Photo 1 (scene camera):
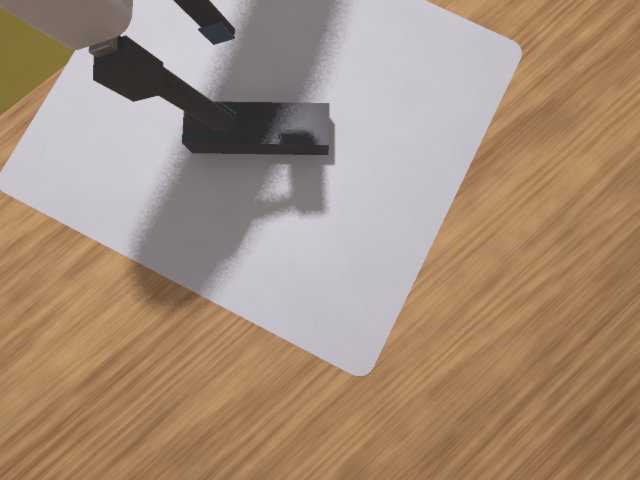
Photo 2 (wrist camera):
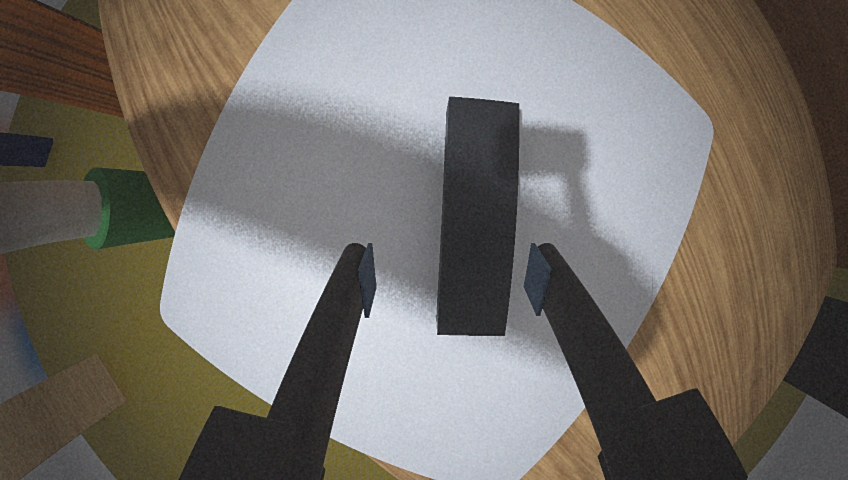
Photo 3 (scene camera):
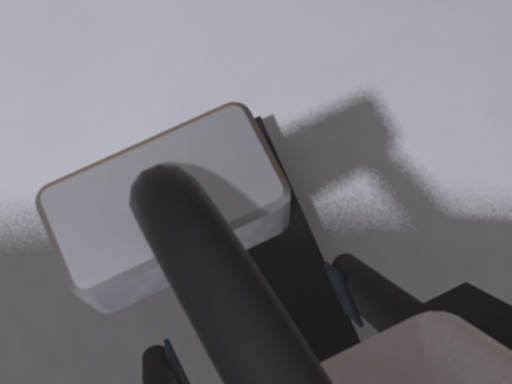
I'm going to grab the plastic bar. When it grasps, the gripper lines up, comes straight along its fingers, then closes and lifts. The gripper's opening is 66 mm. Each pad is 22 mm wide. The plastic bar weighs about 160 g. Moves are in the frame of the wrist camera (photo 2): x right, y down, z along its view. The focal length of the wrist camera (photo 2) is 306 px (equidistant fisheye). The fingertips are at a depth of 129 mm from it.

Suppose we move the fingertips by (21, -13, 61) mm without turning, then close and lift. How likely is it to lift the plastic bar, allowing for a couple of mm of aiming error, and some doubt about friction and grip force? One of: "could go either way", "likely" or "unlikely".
likely
